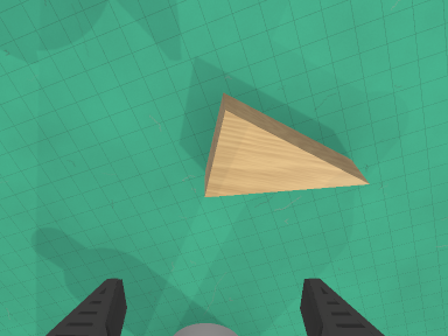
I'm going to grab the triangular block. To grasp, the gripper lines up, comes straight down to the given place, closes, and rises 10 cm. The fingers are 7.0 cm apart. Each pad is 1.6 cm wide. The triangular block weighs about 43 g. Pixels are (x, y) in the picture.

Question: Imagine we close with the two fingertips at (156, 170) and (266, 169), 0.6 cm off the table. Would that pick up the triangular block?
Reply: No
